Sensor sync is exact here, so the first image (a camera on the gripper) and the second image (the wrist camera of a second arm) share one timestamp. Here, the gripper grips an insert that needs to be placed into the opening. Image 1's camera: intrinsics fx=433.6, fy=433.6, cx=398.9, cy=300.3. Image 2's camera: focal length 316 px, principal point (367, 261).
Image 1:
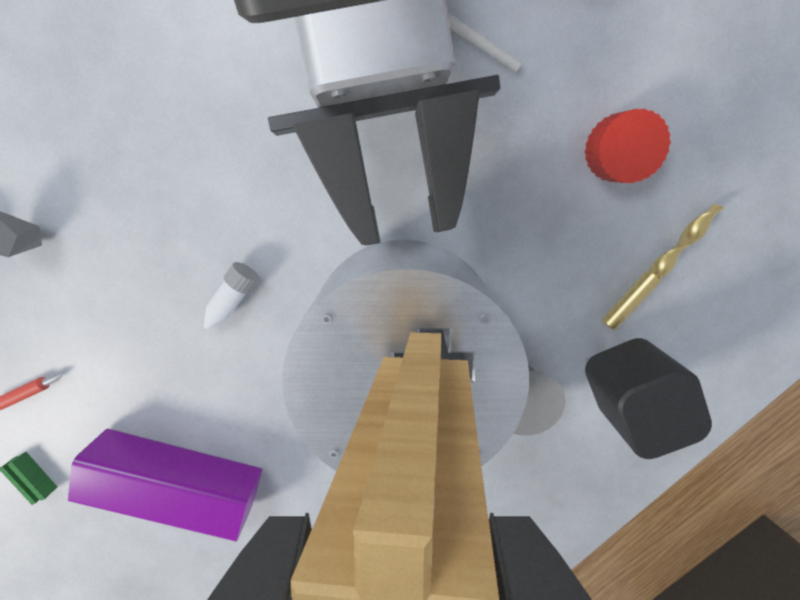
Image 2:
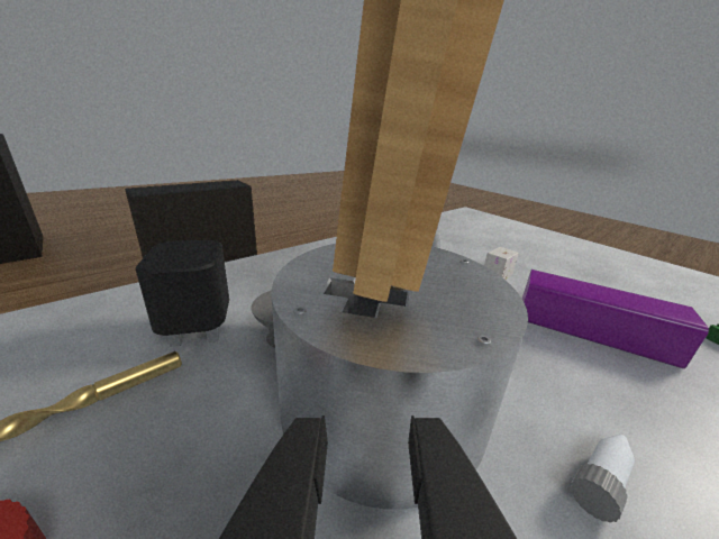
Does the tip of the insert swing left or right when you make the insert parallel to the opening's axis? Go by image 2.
Right
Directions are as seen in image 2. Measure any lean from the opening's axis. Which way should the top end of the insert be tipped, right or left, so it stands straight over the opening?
It should be tipped left.
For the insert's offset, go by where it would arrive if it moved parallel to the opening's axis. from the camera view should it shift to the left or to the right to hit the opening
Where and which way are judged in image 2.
to the left
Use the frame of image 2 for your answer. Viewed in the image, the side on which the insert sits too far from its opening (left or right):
Right
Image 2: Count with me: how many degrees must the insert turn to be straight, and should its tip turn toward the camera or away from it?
6 degrees, toward the camera.
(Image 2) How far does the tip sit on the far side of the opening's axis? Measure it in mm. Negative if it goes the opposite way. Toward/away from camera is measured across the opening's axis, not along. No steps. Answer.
-3.1
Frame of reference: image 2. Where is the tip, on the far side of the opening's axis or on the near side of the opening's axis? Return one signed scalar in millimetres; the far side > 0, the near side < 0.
-3.1
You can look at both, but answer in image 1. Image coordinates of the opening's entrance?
(433, 367)
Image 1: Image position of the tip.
(425, 372)
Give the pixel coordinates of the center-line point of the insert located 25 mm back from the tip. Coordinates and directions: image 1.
(421, 397)
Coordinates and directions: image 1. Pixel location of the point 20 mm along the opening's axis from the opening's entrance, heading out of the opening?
(437, 389)
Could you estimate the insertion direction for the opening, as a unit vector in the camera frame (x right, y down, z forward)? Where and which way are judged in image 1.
[0.00, -0.30, 0.95]
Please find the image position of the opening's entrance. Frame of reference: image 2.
(366, 291)
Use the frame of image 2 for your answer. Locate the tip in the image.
(377, 275)
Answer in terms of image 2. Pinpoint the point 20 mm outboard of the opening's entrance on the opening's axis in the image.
(369, 249)
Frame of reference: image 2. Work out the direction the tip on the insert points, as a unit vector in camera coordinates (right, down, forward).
[-0.15, 0.85, 0.51]
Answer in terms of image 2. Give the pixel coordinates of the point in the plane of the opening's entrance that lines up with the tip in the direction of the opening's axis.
(375, 295)
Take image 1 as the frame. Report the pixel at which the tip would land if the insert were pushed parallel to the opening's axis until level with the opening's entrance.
(423, 361)
